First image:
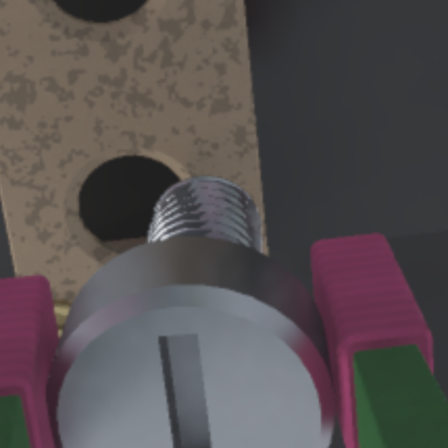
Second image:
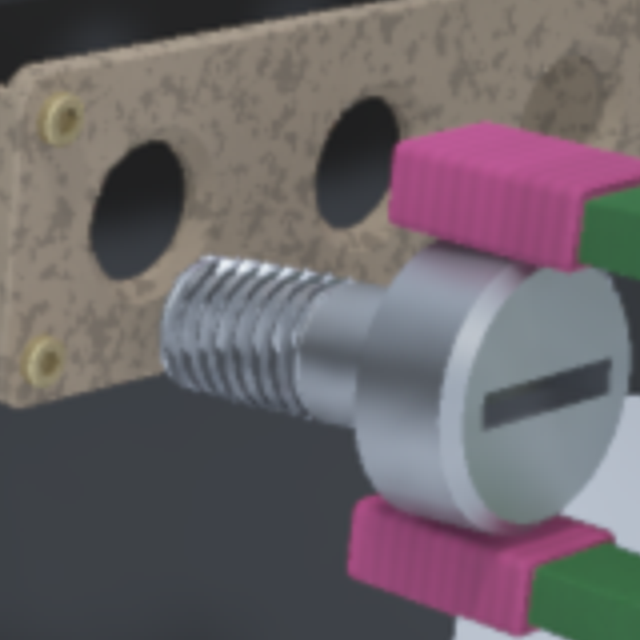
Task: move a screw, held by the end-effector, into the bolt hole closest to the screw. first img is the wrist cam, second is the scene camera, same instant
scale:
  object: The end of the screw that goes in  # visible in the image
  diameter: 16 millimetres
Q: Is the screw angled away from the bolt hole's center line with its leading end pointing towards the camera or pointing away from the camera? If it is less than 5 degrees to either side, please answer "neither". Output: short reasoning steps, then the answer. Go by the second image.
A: If it were straight, the screw would be seen about 50° from end-on
It's seen about 49° from end-on
Its tail end leans 50 - 49 = 1° towards the camera, so its leading end points away from the camera
So: neither
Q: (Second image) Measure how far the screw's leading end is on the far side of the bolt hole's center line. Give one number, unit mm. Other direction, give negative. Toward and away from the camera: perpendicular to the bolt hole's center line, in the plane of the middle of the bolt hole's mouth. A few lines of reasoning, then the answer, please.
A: The second image: leading end at (202, 323), bolt hole at (153, 215)
The first image: leading end at (206, 223), bolt hole at (133, 210)
Let g be the gap along the axis, d the offset away from the second image's camera, and s the offset downward in the second image
s ≈ 9.8 mm
In the second image it looks 9.1 mm out along the axis: 0.75 g + 0.66 d - 0.01 s = 9.1
In the first image it looks 1.7 mm out along the axis: 0.43 g - 0.88 d + 0.2 s = 1.7
Solving: g = 8.4 mm, d = 4.4 mm
So: 4.4
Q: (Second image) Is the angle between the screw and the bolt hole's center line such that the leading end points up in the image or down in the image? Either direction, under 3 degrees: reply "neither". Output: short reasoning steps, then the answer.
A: Leading end at (202, 323)
30 mm back along its center line: (415, 366)
If it were straight, that would be at (410, 392)
The difference has a component of 25.9 px up in the image
At about 9.53 px/mm, that's 25.9 / 9.53 = 2.7 mm
Its tail end leans asin(2.7 / 30) = 5° that way, so its leading end points down in the image
So: down
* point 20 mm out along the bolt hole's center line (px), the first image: (131, 275)
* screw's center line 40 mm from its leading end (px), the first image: (192, 383)
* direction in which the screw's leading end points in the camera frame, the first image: [0.00, -0.36, 0.93]
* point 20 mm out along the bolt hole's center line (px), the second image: (286, 256)
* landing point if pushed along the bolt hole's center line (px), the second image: (148, 305)
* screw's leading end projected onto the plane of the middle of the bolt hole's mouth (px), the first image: (203, 198)
